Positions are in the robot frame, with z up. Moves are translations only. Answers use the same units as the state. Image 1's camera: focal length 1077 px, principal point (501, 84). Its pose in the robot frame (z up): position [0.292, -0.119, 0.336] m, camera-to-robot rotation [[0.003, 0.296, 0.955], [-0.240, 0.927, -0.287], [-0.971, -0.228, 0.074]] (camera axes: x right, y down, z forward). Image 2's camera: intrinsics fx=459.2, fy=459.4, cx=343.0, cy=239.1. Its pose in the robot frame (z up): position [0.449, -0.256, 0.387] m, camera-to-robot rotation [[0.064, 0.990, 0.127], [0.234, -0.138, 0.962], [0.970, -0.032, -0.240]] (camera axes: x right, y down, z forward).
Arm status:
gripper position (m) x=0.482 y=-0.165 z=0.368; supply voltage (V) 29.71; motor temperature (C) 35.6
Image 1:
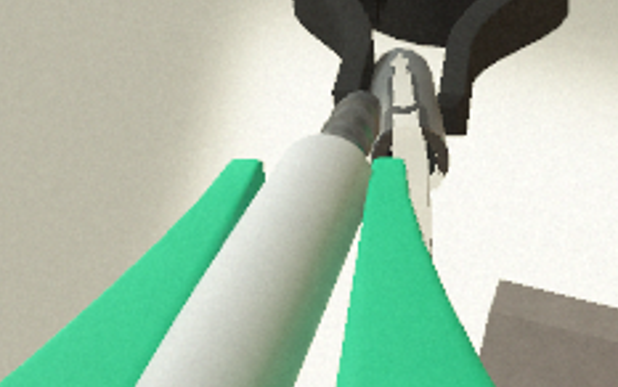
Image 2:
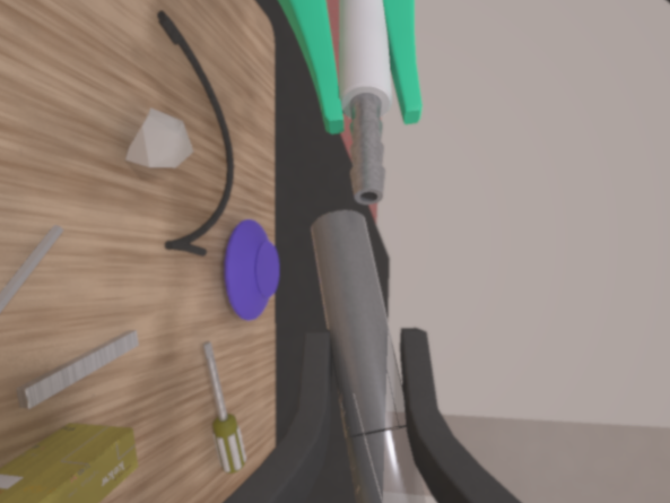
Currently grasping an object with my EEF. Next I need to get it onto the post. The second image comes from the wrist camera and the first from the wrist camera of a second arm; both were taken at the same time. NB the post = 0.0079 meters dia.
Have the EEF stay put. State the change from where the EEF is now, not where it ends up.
x=0.000 y=0.000 z=0.000

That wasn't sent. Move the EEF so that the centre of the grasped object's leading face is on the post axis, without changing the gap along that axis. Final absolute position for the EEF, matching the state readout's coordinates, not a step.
x=0.477 y=-0.171 z=0.377
